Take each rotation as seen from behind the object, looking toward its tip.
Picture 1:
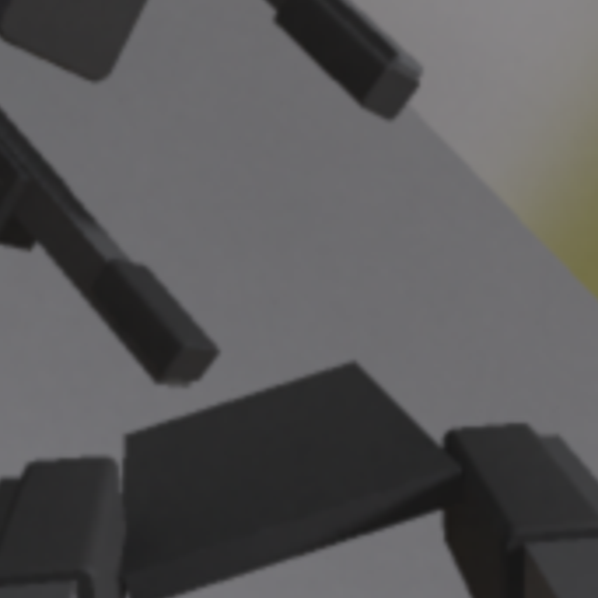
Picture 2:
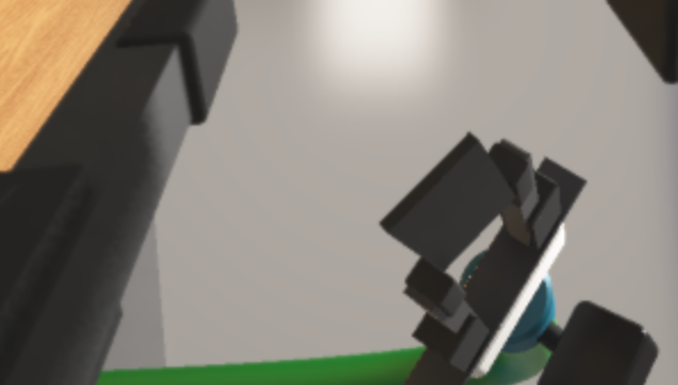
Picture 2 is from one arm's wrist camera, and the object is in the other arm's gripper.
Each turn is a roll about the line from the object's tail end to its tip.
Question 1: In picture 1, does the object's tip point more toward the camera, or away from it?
Away
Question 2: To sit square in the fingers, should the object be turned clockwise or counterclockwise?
Clockwise
